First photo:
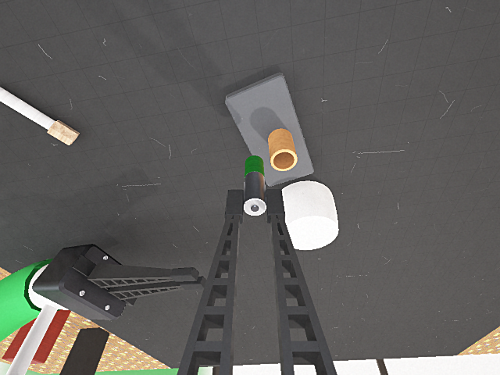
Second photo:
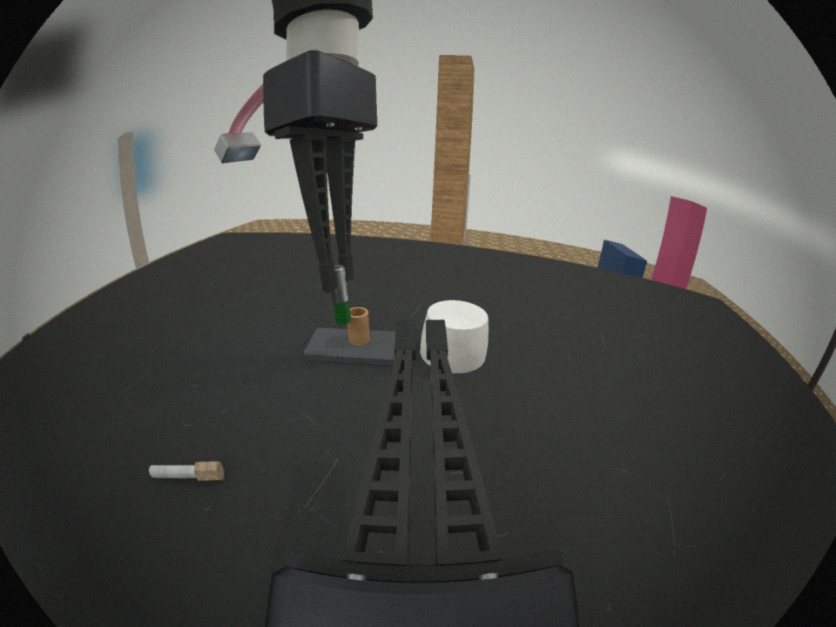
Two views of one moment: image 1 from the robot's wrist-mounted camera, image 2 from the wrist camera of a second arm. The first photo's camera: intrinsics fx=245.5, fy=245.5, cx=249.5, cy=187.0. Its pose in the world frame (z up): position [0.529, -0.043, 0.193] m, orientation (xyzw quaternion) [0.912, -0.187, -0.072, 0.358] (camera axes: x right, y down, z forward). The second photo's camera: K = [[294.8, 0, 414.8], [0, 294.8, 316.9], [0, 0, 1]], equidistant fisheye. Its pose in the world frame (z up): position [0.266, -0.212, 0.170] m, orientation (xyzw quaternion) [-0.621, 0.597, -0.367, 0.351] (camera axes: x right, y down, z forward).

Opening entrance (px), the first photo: [283, 160]
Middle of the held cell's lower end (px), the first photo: [254, 163]
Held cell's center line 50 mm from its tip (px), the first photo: [254, 207]
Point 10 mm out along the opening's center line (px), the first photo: [285, 168]
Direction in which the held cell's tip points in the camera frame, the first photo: [0.01, -0.63, 0.78]
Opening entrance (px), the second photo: [357, 312]
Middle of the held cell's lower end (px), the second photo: [343, 321]
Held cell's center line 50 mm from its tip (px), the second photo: [335, 267]
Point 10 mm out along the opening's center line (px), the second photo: [356, 302]
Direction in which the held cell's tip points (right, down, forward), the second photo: [0.03, 0.88, 0.47]
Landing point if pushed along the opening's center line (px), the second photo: [343, 323]
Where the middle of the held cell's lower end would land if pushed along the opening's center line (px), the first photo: [254, 161]
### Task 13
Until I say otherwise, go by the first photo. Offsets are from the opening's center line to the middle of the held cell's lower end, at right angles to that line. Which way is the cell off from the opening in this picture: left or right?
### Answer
left
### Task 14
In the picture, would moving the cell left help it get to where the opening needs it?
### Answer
No
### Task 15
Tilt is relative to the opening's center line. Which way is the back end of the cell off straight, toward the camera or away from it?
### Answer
Toward the camera, by 4.1°.
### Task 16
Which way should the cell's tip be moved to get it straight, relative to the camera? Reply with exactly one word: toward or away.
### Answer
toward
